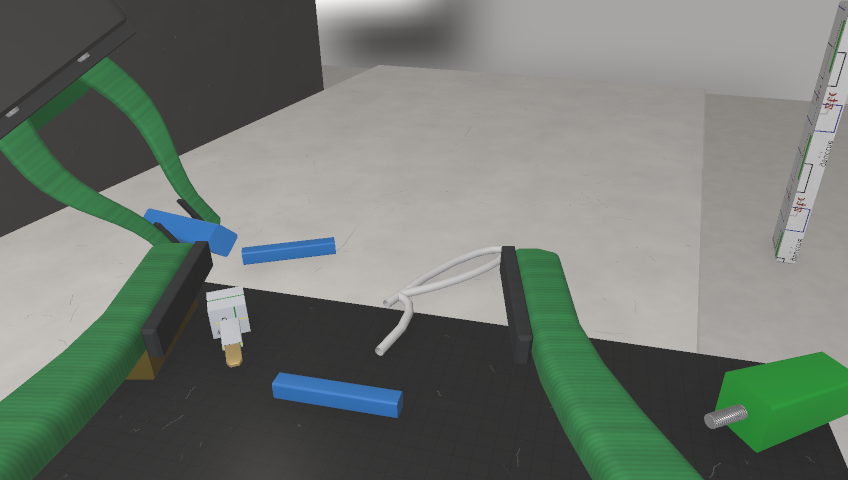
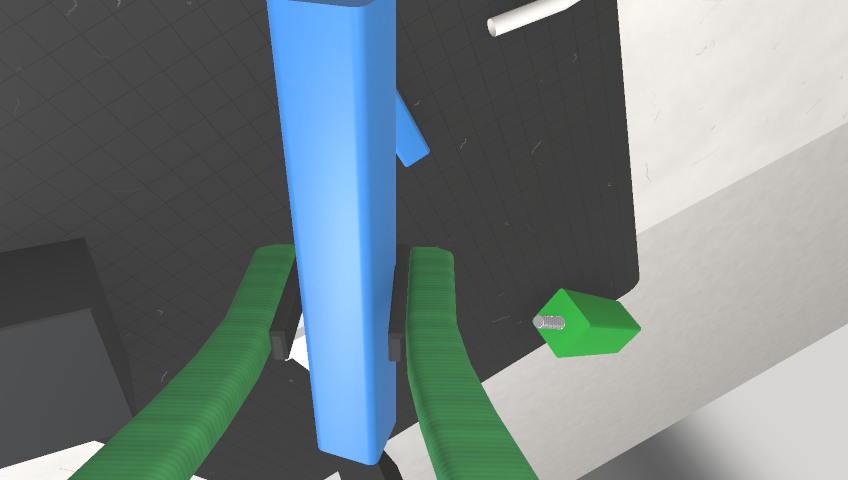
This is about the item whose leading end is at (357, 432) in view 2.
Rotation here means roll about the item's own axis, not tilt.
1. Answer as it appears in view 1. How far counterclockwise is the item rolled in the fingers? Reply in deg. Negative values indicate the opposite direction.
17

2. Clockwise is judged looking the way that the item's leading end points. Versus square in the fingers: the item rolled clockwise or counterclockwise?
clockwise

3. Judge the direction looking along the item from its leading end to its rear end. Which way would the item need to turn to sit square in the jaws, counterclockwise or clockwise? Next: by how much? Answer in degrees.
clockwise, 17°
